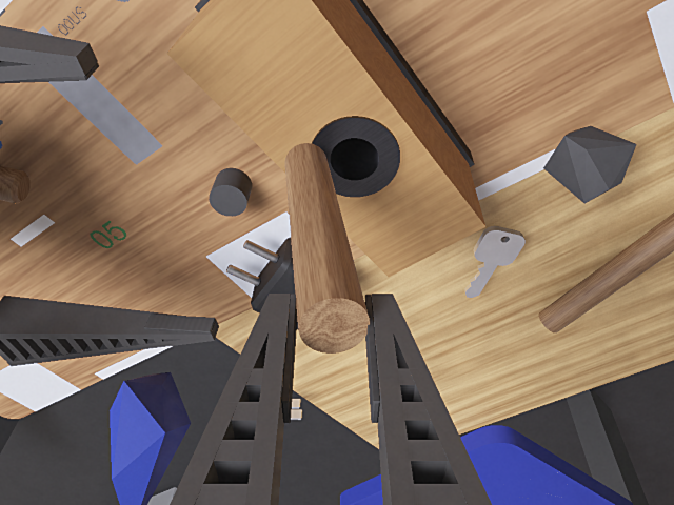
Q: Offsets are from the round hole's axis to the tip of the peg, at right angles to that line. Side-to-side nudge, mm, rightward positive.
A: 15.0 mm
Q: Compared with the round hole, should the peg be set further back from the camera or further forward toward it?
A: Further forward
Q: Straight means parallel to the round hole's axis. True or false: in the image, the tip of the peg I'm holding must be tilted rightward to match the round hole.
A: True
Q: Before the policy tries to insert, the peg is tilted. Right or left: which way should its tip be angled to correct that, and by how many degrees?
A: Right, 8.1 degrees
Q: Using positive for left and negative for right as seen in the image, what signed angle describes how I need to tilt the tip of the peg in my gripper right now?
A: -8.1°
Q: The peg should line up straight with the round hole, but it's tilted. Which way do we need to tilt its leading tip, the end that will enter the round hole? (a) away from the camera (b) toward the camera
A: b
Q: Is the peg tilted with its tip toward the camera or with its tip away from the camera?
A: It's tilted 10.1° with its tip away from the camera.
